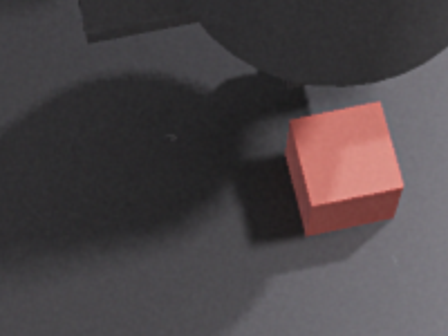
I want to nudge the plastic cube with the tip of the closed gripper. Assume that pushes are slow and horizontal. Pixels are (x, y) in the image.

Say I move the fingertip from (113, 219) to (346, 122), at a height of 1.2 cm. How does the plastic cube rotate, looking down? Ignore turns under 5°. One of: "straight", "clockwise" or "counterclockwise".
clockwise

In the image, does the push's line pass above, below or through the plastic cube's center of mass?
Above it

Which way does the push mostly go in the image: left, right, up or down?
right
